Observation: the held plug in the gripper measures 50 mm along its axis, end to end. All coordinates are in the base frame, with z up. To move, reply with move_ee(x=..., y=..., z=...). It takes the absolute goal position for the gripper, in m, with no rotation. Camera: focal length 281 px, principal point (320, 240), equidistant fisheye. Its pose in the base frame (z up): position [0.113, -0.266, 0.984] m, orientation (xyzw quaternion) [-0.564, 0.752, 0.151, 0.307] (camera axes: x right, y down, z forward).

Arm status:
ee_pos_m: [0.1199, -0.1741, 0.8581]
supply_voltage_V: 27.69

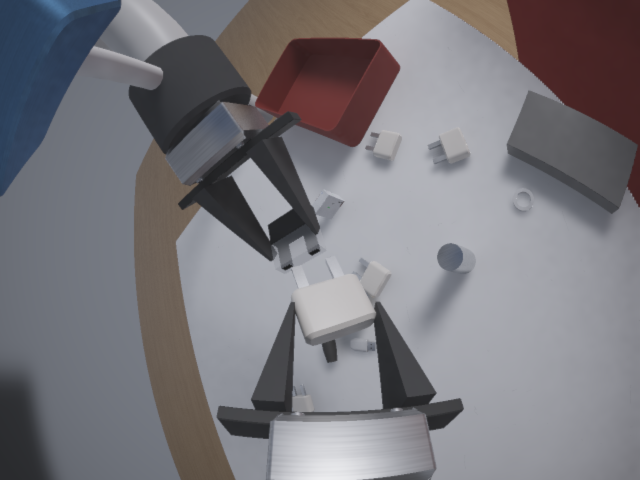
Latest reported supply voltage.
27.69 V

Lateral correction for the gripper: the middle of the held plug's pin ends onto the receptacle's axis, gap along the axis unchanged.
move_ee(x=0.1181, y=-0.1662, z=0.8597)
